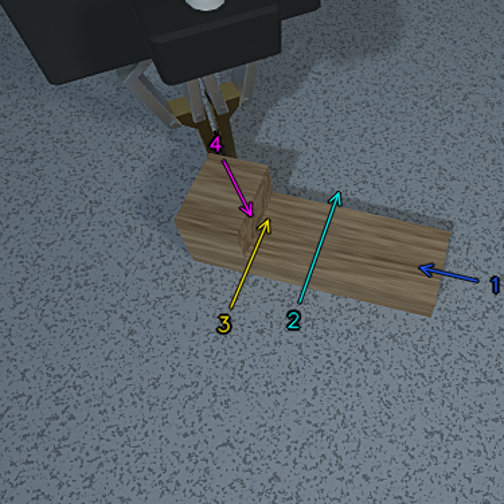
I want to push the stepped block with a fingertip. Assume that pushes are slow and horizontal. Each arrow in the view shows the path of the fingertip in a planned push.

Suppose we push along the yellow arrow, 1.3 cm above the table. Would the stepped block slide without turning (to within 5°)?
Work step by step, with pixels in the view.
The push goes from [230, 307] to [267, 220].
In the view, it goes mostly up.
The center of mass is at [298, 236].
The push's line passes left of the center of mass.
Pushing up, left of the center of mass, turns it clockwise.
Answer: No
